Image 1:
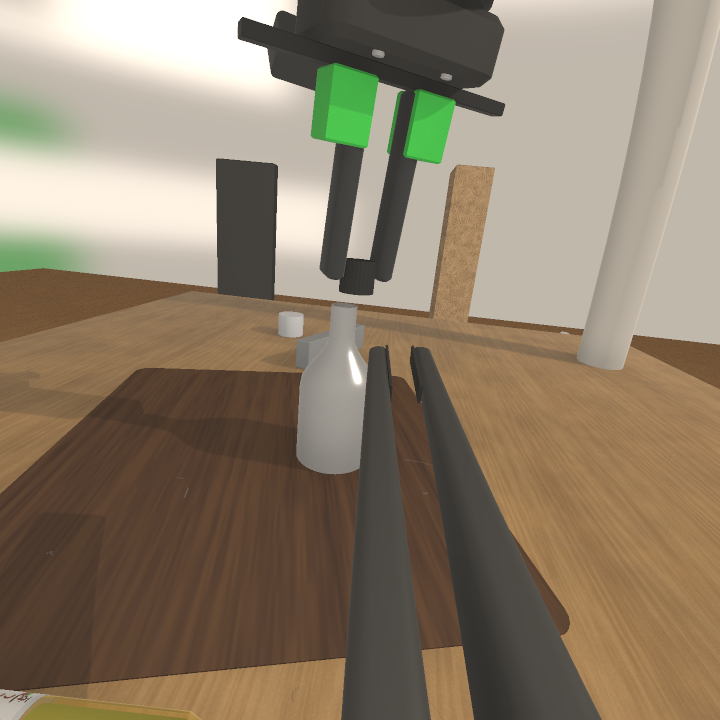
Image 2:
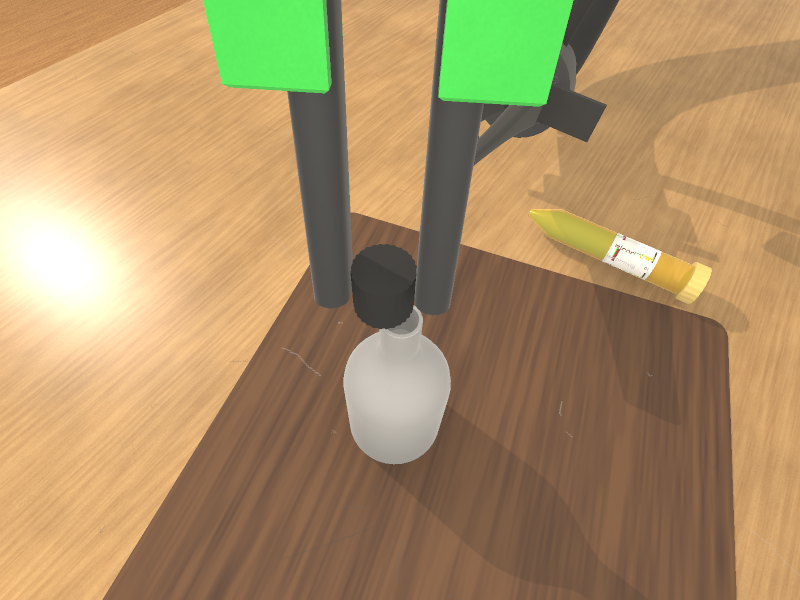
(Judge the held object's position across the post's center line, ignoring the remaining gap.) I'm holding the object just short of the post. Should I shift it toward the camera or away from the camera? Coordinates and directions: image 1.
I should shift it toward the camera.

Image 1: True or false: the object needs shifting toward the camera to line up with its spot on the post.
True

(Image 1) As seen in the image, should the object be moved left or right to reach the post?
Left
